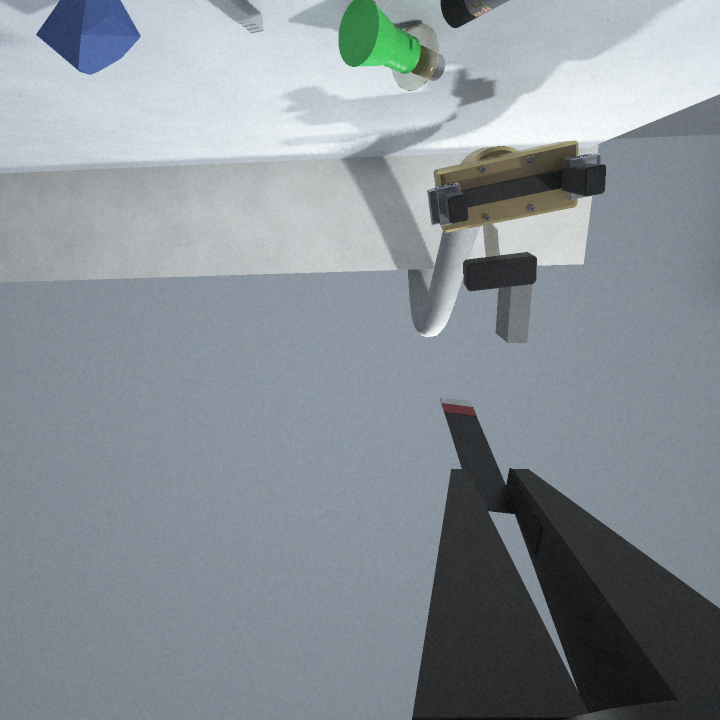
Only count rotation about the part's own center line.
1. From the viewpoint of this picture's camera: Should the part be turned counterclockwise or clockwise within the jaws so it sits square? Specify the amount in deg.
Counterclockwise, 9°

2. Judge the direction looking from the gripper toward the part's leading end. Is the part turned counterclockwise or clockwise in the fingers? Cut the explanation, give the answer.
Clockwise

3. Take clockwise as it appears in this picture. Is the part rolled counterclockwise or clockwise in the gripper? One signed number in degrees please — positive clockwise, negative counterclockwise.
9

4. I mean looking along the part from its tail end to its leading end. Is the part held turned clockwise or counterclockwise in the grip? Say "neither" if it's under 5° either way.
Clockwise
